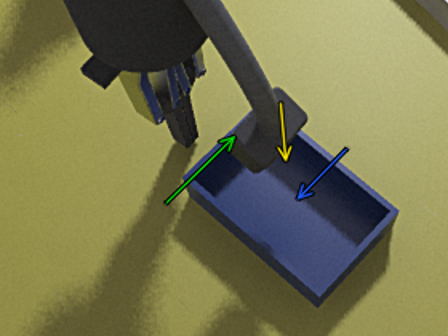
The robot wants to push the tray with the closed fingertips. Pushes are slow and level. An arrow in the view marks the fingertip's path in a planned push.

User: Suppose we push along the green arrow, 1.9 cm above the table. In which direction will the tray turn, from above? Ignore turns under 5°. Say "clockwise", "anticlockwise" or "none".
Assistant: clockwise
